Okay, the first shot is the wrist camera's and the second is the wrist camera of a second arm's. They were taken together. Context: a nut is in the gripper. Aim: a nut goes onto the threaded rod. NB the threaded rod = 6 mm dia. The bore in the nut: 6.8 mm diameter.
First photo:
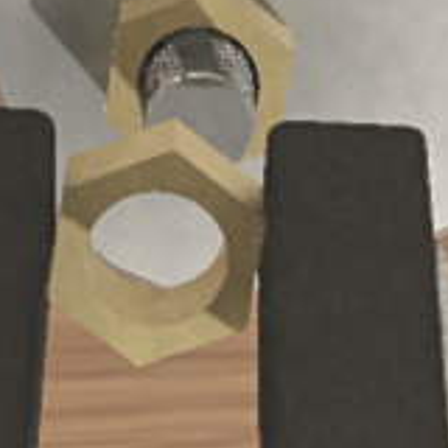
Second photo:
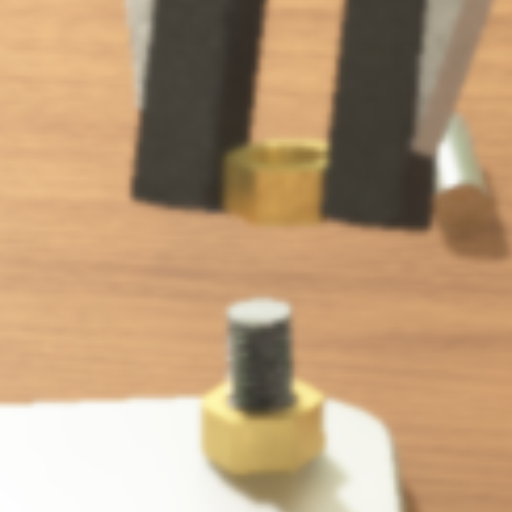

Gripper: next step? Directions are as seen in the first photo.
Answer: Move the nut 2.1 mm to the right and 2.5 mm toward the viewer. Then guide it straight on.
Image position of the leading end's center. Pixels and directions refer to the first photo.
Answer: (157, 223)
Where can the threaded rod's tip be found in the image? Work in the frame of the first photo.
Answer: (199, 127)
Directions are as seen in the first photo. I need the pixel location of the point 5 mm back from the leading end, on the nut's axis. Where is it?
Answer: (156, 259)
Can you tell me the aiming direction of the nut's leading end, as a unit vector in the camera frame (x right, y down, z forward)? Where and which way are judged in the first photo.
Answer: [-0.03, -0.42, 0.91]
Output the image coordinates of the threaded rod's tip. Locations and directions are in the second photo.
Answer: (259, 311)
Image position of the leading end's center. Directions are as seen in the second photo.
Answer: (288, 211)
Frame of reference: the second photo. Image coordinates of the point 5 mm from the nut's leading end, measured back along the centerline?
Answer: (287, 156)
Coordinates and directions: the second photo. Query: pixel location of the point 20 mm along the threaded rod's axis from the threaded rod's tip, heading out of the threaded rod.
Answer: (251, 89)
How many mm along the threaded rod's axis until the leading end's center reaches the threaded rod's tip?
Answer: 8.4 mm
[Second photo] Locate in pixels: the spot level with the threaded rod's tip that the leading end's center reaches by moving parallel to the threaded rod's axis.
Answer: (291, 303)
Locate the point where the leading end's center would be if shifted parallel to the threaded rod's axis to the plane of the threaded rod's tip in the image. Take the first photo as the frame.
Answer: (158, 173)
